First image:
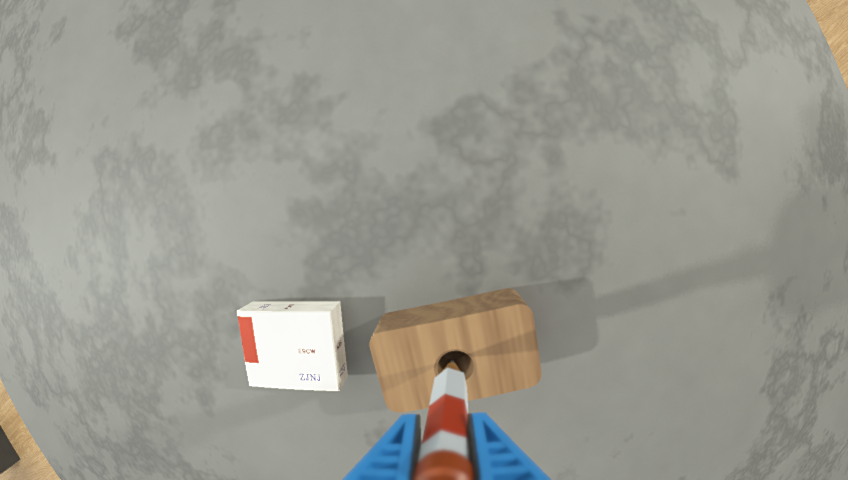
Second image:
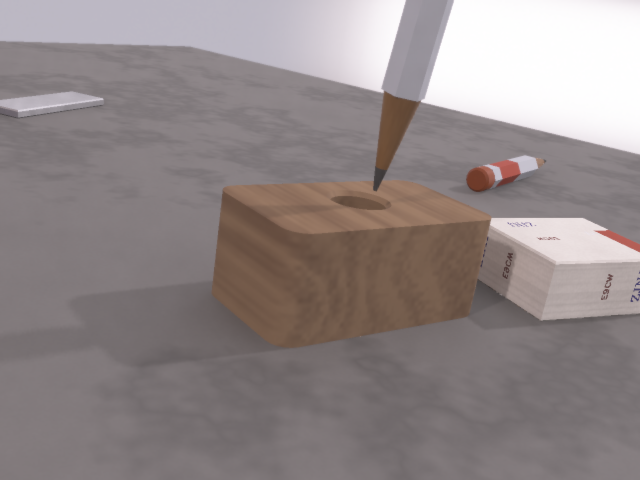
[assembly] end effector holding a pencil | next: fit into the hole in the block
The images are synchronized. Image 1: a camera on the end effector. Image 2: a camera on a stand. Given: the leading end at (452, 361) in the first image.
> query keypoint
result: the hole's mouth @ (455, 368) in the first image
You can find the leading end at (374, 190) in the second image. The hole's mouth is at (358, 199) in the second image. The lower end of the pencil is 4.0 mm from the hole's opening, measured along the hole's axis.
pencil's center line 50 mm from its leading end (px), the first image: (448, 414)
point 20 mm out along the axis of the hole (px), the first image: (457, 392)
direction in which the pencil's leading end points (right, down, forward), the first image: [0.09, 0.02, 1.00]
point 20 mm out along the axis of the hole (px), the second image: (372, 122)
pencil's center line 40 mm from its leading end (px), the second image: (421, 30)
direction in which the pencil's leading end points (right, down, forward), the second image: [-0.24, 0.88, 0.41]
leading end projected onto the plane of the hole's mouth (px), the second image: (372, 205)
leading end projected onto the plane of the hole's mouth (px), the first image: (451, 357)

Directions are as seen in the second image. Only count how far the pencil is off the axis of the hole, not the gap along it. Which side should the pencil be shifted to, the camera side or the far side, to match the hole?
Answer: The far side, 3.4 mm.

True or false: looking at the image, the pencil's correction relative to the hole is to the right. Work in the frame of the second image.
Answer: False

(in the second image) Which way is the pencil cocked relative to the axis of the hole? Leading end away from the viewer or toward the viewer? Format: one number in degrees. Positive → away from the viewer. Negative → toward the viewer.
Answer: +5

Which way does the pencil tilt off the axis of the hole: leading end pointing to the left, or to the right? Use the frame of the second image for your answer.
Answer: left

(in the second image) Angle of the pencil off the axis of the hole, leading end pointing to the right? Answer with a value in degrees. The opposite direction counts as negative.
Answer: -6

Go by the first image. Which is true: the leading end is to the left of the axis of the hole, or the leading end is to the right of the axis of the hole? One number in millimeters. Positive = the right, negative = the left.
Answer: -1.1

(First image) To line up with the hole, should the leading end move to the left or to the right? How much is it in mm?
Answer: right, 1.1 mm
